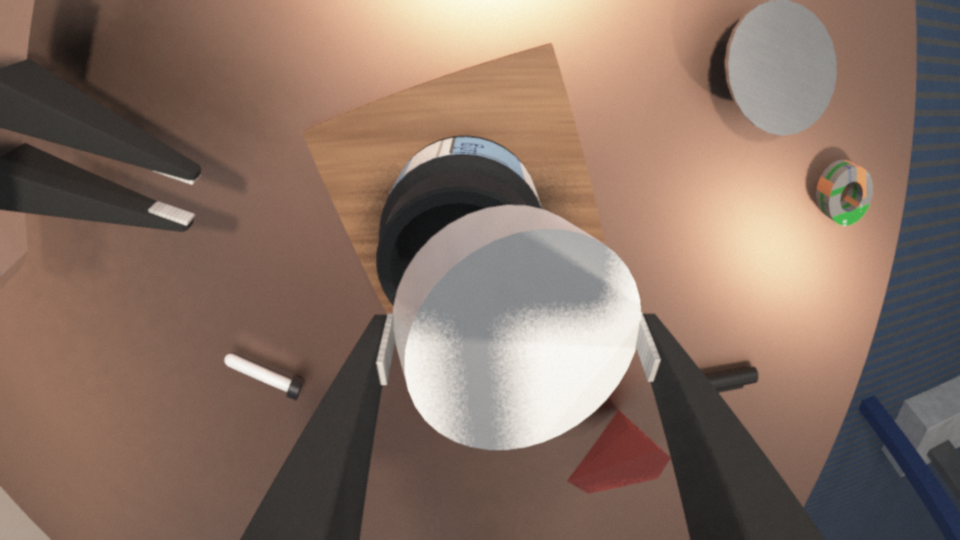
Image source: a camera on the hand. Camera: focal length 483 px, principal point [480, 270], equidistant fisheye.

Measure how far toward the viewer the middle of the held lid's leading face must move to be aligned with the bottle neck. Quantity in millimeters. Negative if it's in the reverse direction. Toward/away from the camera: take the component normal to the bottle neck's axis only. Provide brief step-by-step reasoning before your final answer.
Leading end at [503, 313], bottle neck at [459, 269]
Gap along the axis ≈ 26.5 mm
Pushed straight on, it lands at [499, 264]
Its miss has a component of 4.8 px toward the viewer
Scale that way ≈ 2.97 px/mm
Offset = 4.8 / 2.97 = 1.6 mm
So: -1.6

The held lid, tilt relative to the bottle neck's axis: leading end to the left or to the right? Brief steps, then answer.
Leading end at [503, 313]
10 mm back along its center line: [517, 331]
If it were straight, that would be at [505, 336]
The difference has a component of 12.1 px to the right
At about 4.28 px/mm, that's 12.1 / 4.28 = 2.8 mm
Its tail end leans asin(2.8 / 10) = 16° that way, so its leading end points to the left
So: left

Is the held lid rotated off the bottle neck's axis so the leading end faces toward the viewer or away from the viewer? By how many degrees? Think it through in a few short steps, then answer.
Leading end at [503, 313]
10 mm back along its center line: [517, 331]
If it were straight, that would be at [505, 336]
The difference has a component of 3.5 px toward the viewer
At about 3.49 px/mm, that's 3.5 / 3.49 = 1.0 mm
Its tail end leans asin(1.0 / 10) = 6° that way, so its leading end points away from the viewer
So: 6° away

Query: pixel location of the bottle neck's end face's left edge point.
[379, 269]

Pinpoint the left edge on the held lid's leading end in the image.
[393, 327]

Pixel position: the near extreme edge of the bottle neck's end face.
[458, 191]

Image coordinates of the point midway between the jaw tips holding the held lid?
[516, 324]

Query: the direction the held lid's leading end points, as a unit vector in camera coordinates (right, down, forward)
[-0.28, -0.36, 0.89]

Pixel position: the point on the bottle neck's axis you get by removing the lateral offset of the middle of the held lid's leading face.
[455, 318]

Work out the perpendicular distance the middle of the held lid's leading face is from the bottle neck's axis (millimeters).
12.1
